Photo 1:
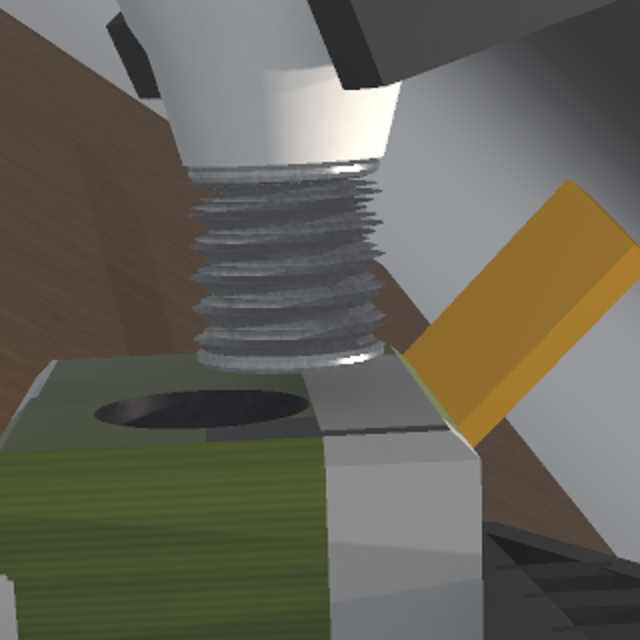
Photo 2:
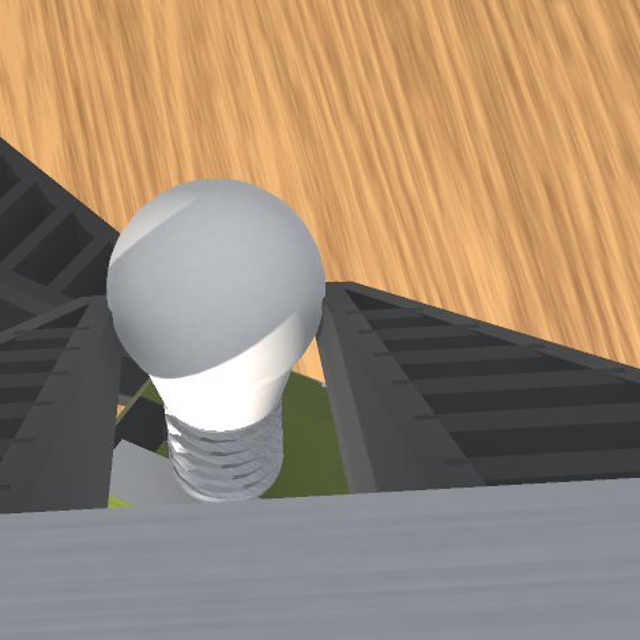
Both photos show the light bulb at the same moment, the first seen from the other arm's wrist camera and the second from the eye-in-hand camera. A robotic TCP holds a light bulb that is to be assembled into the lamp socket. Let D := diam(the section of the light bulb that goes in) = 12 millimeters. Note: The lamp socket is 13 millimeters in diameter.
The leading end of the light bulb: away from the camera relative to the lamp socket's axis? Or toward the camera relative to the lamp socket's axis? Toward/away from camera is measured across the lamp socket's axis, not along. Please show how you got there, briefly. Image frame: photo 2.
Photo 2: leading end at (226, 462), lamp socket at (222, 427)
Photo 1: leading end at (290, 359), lamp socket at (202, 408)
Let g be the gap along the axis, d the offset away from photo 2's camera, and s the offset to the right in photo 2
s ≈ 0.2 mm
In photo 2 it looks -3.7 mm out along the axis: 0.66 g + 0.76 d = -3.7
In photo 1 it looks 2.7 mm out along the axis: 0.98 g - 0.09 d + 0.15 s = 2.7
Solving: g = 2.1 mm, d = -6.7 mm
Answer: toward
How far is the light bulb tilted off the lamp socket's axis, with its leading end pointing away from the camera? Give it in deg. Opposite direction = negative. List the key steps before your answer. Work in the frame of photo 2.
If it were straight, the light bulb would be seen about 39° from end-on
It's seen about 39° from end-on
Its tail end leans 39 - 39 = 0°
Answer: 0
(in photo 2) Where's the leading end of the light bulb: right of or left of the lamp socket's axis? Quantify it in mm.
right, 0.2 mm
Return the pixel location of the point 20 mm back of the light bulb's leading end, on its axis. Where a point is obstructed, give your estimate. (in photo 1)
(277, 21)
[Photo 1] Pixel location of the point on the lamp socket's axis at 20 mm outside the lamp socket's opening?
(184, 62)
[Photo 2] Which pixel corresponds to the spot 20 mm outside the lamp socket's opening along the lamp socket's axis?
(214, 293)
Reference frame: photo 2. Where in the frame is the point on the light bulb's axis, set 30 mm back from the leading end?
(213, 243)
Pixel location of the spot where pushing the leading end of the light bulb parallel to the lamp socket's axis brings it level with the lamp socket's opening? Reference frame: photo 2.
(227, 475)
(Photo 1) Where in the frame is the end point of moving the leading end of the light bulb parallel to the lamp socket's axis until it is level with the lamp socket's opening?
(291, 393)
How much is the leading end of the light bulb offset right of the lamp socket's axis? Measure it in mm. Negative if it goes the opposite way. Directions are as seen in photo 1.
5.5
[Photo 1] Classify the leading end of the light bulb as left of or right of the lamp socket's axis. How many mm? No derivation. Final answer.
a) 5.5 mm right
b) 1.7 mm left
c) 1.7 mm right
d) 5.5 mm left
a
